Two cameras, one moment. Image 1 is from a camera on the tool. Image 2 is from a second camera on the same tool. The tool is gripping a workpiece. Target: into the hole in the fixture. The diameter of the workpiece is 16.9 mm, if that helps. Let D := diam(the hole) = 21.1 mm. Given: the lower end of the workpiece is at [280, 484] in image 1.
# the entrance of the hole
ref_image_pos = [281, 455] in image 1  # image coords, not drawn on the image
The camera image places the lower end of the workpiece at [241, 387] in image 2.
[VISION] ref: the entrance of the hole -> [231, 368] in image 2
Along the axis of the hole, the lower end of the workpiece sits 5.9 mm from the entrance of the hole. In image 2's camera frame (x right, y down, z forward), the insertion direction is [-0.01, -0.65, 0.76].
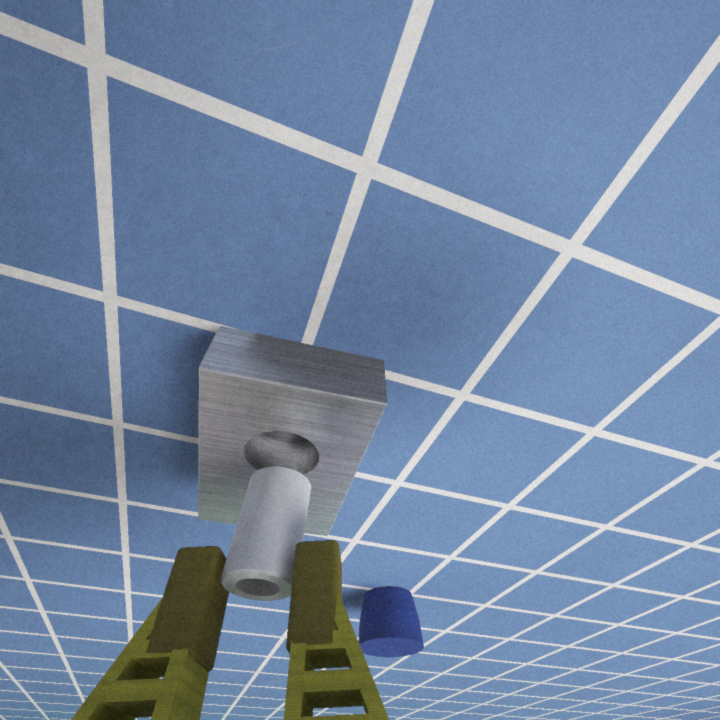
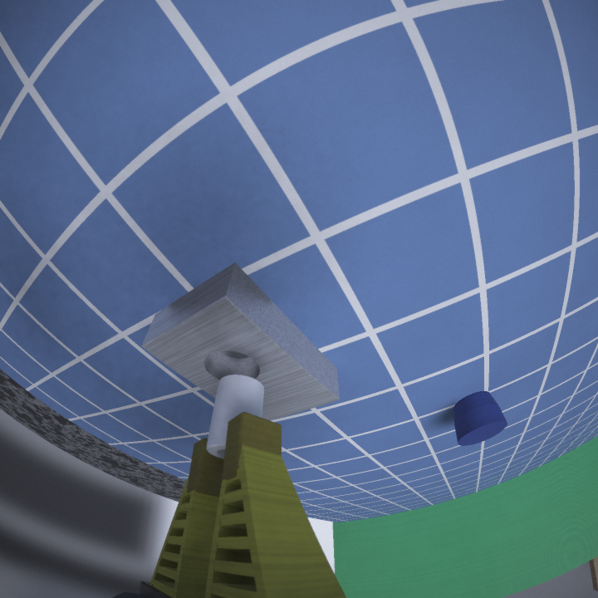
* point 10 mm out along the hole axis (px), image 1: [275, 487]
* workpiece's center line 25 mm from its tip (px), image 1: [259, 581]
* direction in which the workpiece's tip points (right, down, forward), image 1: [0.03, -0.63, 0.78]
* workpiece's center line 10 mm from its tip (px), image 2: [237, 411]
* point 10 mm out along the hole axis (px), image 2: [227, 391]
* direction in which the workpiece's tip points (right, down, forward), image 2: [0.02, -0.67, 0.74]
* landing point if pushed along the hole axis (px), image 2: [243, 373]
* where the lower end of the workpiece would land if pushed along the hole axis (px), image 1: [283, 466]
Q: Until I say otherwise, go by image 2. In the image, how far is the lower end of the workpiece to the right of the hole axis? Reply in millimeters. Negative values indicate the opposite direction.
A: 4.6
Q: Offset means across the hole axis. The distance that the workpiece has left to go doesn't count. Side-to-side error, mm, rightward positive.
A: 4.6 mm
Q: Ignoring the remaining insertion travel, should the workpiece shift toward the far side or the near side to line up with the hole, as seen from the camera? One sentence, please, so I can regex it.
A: It should shift toward the near side.
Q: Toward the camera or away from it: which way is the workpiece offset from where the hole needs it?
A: Away
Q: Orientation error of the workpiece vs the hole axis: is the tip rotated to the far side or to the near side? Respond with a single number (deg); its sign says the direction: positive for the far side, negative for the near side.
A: -2
